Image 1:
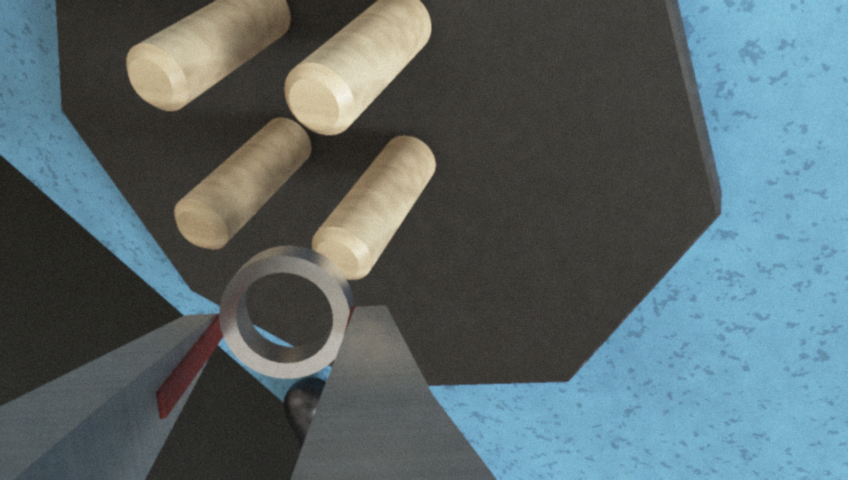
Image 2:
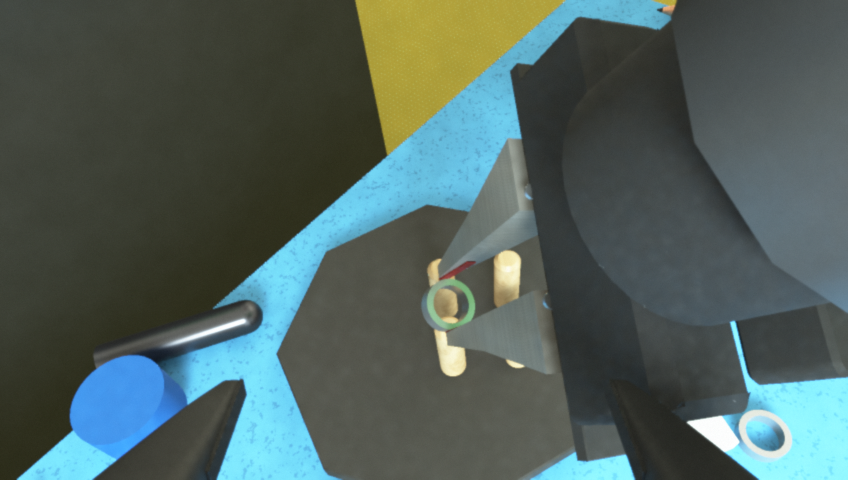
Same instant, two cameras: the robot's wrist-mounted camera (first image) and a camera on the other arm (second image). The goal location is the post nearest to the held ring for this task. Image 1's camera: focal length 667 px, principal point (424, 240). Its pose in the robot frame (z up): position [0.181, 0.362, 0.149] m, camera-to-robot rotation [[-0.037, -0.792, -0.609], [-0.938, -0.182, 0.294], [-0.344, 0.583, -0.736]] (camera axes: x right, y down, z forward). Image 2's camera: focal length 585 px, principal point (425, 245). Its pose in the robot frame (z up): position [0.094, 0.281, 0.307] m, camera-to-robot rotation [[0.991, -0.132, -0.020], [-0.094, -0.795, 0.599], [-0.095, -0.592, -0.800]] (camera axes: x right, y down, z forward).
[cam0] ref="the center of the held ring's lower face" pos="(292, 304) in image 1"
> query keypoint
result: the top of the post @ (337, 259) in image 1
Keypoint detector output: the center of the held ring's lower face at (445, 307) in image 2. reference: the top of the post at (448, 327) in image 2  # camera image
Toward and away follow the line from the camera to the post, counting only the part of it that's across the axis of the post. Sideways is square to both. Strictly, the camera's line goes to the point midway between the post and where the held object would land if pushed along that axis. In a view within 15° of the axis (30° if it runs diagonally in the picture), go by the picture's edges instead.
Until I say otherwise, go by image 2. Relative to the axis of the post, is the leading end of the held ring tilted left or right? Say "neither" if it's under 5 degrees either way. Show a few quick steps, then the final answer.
Leading end at (445, 307)
10 mm back along its center line: (453, 303)
If it were straight, that would be at (443, 295)
The difference has a component of 8.8 px right
At about 2.21 px/mm, that's 8.8 / 2.21 = 4.0 mm
Its tail end leans asin(4.0 / 10) = 24° that way, so its leading end points left
So: Left
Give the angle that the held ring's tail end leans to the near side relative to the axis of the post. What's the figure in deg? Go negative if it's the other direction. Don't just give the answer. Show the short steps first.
Leading end at (445, 307)
10 mm back along its center line: (453, 303)
If it were straight, that would be at (443, 295)
The difference has a component of 6.6 px to the near side
At about 1.89 px/mm, that's 6.6 / 1.89 = 3.5 mm
Its tail end leans asin(3.5 / 10) = 20° that way, so its leading end points to the far side
So: +20
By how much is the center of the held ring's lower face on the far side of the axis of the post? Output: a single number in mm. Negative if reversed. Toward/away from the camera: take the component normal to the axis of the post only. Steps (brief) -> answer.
Image 2: leading end at (445, 307), post at (448, 327)
Image 1: leading end at (292, 304), post at (337, 259)
Let g be the gap along the axis, d the offset away from image 2's camera, and s the offset to the right in image 2
s ≈ -0.2 mm
In image 2 it looks 9.3 mm out along the axis: 0.48 g + 0.88 d = 9.3
In image 1 it looks 12.1 mm out along the axis: 0.74 g + 0.37 d - 0.56 s = 12.1
Solving: g = 15.0 mm, d = 2.4 mm
So: +2.4
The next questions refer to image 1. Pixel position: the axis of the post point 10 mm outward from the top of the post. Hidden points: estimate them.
(315, 290)
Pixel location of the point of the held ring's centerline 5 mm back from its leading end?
(287, 313)
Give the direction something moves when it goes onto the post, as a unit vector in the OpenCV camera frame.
[0.34, -0.58, 0.74]
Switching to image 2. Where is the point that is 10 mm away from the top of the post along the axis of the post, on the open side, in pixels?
(446, 316)
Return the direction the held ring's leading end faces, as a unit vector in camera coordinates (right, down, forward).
[-0.35, 0.28, 0.90]
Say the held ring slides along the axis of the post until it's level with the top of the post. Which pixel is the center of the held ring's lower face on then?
(447, 322)
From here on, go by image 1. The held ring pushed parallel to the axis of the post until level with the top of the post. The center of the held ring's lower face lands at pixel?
(326, 258)
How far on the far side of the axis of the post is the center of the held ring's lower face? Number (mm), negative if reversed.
+1.6
